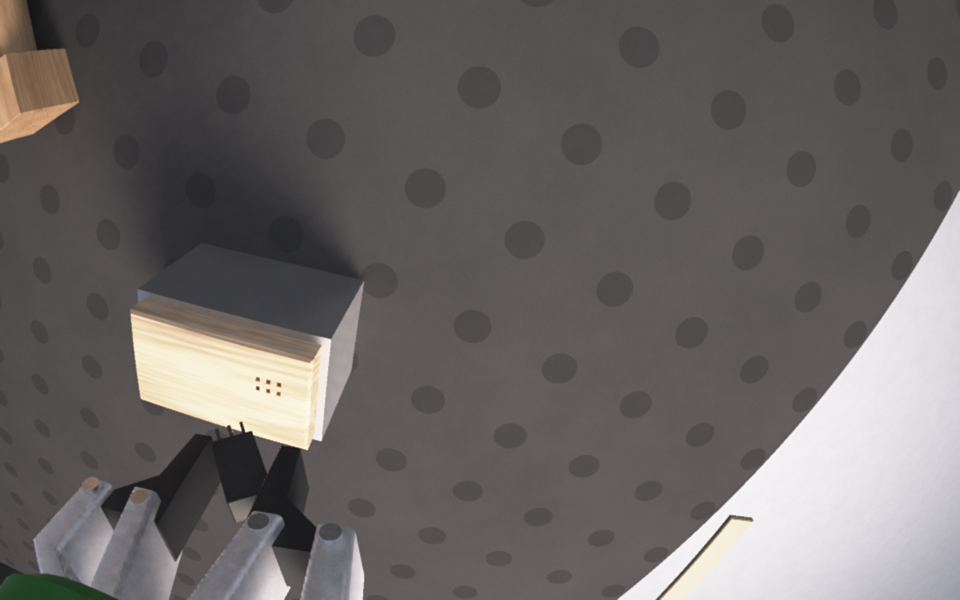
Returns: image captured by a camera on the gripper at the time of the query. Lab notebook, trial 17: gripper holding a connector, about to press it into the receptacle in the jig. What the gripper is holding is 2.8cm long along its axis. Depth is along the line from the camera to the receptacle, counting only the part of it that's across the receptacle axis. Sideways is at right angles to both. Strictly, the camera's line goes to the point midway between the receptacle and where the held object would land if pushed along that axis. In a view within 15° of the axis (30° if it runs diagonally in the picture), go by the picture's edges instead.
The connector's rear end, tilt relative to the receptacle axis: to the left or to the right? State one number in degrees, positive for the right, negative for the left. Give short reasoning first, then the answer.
Tip at (230, 431)
20 mm back along its center line: (246, 483)
If it were straight, that would be at (200, 480)
The difference has a component of 41.0 px to the right
At about 4.1 px/mm, that's 41.0 / 4.1 = 10.0 mm
Its rear end leans asin(10.0 / 20) = 30° that way, so its tip points to the left
Final answer: 30
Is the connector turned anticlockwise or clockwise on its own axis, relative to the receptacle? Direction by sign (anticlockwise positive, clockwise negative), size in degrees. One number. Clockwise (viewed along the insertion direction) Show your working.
Across its tip, its midline runs from (216, 434) to (244, 427)
Matched to the receptacle, that would run from (216, 432) to (244, 429)
So it's rolled about 12° anticlockwise
Final answer: 12
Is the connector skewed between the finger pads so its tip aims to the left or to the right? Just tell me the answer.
Left
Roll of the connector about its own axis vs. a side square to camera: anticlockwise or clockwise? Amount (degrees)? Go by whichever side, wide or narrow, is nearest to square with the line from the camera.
2 degrees anticlockwise
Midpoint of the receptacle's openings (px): (267, 386)
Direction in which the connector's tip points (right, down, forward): [-0.52, -0.44, 0.73]
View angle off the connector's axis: 42 degrees
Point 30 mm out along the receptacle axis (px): (228, 449)
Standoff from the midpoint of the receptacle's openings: 22.7 mm
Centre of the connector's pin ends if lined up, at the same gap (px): (239, 432)
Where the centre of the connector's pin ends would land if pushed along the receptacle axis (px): (259, 385)
